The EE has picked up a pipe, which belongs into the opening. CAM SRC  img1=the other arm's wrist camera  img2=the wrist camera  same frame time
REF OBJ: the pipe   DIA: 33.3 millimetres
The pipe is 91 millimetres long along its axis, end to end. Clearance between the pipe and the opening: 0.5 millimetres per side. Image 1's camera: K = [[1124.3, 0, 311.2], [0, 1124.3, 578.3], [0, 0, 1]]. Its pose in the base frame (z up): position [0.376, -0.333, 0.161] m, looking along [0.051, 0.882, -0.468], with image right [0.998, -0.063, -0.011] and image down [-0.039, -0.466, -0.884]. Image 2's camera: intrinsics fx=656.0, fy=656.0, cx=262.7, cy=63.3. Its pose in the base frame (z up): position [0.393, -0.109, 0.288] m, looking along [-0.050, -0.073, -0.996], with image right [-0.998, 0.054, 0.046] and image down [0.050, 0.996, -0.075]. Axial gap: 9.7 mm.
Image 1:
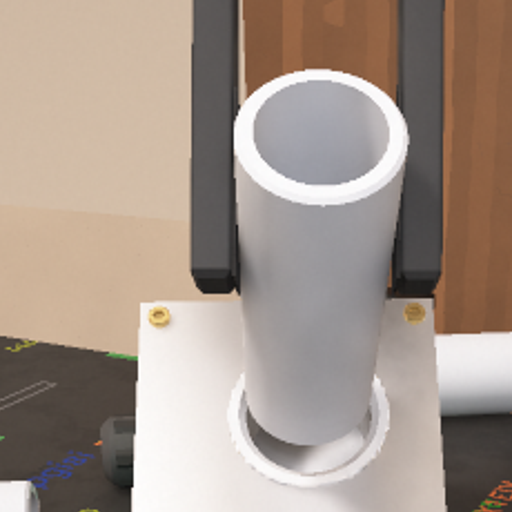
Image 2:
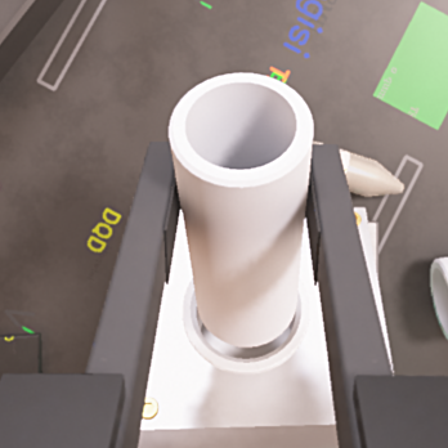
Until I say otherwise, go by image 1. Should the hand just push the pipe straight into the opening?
No. Tilt the pipe's back end 2 degrees towards the camera, pivoting on its tip. Move the pipe 1 mm towards the camera. Then push it straight in.
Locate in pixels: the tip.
[308, 390]
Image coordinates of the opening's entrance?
[308, 412]
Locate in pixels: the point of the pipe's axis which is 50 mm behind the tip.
[314, 269]
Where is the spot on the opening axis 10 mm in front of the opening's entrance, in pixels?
[308, 394]
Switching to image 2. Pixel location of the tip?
[246, 295]
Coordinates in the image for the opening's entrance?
[246, 305]
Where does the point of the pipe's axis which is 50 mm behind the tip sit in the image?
[244, 216]
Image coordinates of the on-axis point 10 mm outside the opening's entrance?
[246, 291]
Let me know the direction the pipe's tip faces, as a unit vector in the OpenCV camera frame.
[0.00, 0.69, 0.72]
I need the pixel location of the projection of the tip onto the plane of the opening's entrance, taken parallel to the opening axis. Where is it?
[246, 309]
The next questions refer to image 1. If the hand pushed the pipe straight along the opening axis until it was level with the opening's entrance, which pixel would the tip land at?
[308, 408]
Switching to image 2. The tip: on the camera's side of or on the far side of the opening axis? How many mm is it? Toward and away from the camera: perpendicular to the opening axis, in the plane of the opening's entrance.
Camera's side, 1 mm
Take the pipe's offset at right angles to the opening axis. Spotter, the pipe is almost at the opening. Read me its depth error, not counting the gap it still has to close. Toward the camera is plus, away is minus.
+1 mm
